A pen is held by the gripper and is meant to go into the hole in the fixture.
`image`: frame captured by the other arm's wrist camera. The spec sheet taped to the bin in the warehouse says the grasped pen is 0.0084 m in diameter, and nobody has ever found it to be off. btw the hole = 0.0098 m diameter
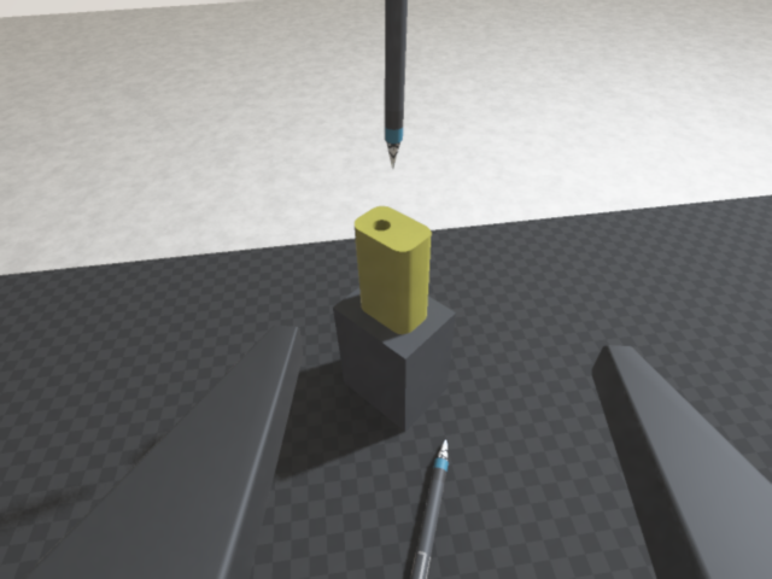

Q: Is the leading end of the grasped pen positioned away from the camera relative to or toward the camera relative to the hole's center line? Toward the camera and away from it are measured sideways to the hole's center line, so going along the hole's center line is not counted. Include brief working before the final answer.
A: Bottom at [392, 169], hole at [381, 225]
Gap along the axis ≈ 33.6 mm
Pushed straight in, it lands at [394, 226]
Its miss has a component of 1.9 px toward the camera
Scale that way ≈ 1.18 px/mm
Offset = 1.9 / 1.18 = 1.6 mm
=> Toward

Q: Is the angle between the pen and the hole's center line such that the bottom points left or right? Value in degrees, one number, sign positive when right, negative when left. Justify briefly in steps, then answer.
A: Bottom at [392, 169]
50 mm back along its center line: [395, 54]
If it were straight, that would be at [390, 55]
The difference has a component of 4.4 px right
At about 2.55 px/mm, that's 4.4 / 2.55 = 1.7 mm
Its back end leans asin(1.7 / 50) = 2° that way, so its bottom points left
=> -2

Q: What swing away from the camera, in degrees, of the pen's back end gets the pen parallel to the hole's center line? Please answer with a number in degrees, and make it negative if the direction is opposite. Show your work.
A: If it were straight, the pen would be seen about 60° from end-on
It's seen about 60° from end-on
Its back end leans 60 - 60 = 0°
=> 0
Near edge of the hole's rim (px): [381, 231]
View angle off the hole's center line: 53°
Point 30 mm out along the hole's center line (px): [379, 174]
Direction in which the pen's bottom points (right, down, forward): [-0.01, 0.72, 0.70]
